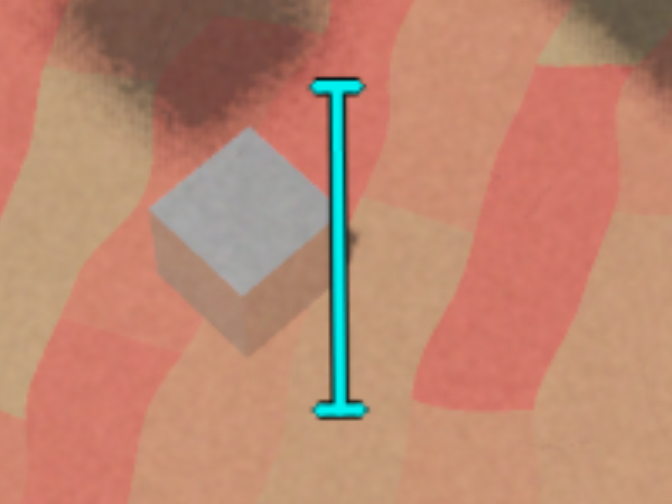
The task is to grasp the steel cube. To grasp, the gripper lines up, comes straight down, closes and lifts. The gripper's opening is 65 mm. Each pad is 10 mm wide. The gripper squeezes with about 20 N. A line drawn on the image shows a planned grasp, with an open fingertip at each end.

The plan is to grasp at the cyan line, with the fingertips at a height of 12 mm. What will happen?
It slips out as the fingers close.
